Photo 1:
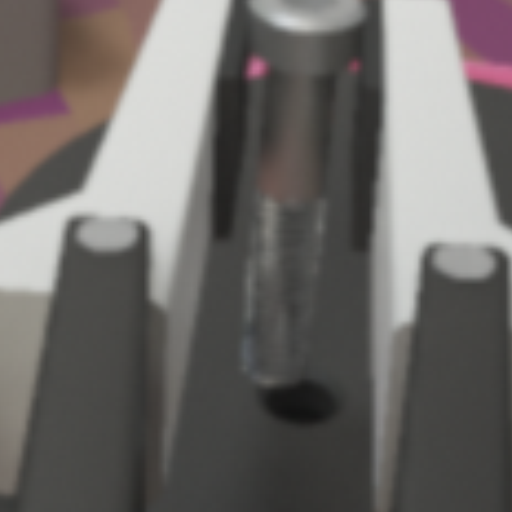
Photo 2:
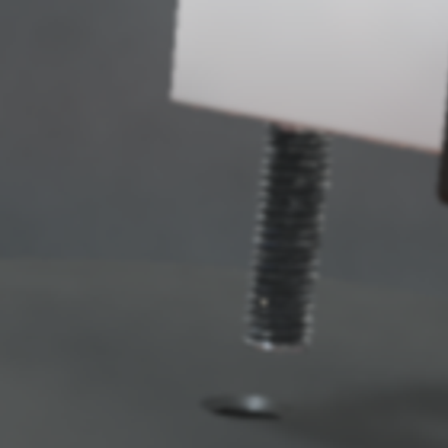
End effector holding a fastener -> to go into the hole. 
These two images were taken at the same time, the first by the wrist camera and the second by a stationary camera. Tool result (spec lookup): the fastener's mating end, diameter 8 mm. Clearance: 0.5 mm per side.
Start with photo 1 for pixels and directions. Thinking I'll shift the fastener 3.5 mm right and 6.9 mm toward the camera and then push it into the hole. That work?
Not yet. That move goes the wrong way. Shift the fastener 3.5 mm right and 6.9 mm away from the camera. Then slide it straight in.

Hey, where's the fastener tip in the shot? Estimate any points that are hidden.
(274, 365)

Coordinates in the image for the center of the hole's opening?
(301, 393)

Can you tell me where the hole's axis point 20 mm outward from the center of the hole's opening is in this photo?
(310, 258)

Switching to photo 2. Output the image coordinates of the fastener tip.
(275, 345)

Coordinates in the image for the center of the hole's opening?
(246, 407)

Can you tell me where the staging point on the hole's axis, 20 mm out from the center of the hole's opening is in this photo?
(261, 241)

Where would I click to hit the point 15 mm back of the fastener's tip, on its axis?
(290, 215)

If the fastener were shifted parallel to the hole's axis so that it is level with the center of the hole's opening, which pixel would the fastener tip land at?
(268, 424)

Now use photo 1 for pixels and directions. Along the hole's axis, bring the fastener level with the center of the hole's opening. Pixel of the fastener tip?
(270, 429)

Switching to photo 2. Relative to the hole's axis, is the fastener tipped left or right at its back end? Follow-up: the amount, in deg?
1° right

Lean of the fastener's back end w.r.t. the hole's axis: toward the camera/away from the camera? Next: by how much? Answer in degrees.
1° away

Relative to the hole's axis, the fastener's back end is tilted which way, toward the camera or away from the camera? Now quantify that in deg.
1° away
